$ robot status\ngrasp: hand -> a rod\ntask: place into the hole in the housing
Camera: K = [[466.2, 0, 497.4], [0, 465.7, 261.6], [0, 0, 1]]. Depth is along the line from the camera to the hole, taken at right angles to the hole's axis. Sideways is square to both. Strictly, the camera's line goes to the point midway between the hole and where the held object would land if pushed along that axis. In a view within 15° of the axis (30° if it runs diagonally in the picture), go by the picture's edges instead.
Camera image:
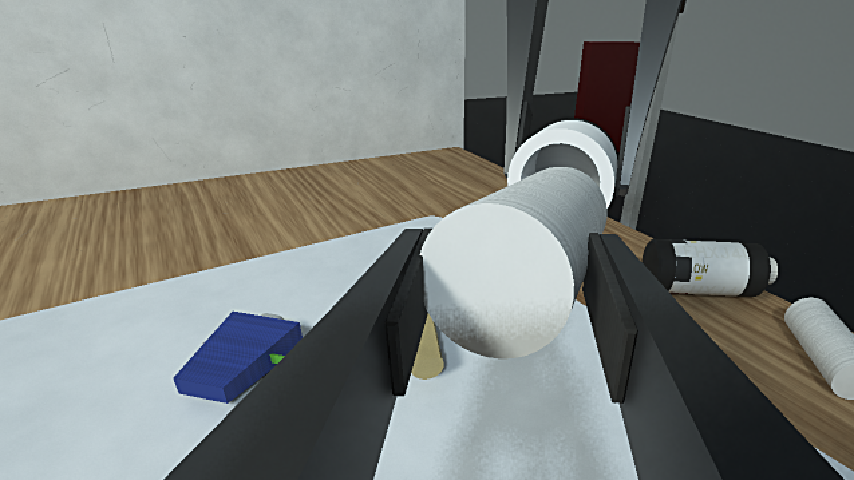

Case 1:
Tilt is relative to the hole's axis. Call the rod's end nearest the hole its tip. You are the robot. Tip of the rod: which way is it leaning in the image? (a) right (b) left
a

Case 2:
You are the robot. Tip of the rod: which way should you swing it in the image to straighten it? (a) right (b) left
b

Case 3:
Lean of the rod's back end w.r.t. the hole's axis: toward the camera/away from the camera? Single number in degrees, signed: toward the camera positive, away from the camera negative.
5

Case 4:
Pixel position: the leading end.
[559, 213]

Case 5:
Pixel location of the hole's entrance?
[559, 183]

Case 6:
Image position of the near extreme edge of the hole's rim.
[580, 148]

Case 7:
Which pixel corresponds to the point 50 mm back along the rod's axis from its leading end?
[524, 250]

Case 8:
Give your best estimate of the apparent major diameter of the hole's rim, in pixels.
80 px

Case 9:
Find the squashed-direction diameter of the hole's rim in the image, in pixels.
78 px

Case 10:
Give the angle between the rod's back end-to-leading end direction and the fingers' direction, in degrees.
19°

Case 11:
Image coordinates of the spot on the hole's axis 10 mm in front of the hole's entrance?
[555, 189]

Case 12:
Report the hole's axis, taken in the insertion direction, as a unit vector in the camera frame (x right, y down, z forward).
[0.27, -0.38, 0.89]

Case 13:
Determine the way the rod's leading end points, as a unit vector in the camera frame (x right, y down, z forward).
[0.29, -0.28, 0.92]

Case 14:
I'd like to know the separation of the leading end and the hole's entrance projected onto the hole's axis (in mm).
41 mm

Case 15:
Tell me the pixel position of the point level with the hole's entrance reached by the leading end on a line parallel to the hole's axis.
[574, 185]

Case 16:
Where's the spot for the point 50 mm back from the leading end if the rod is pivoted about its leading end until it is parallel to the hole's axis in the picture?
[528, 271]
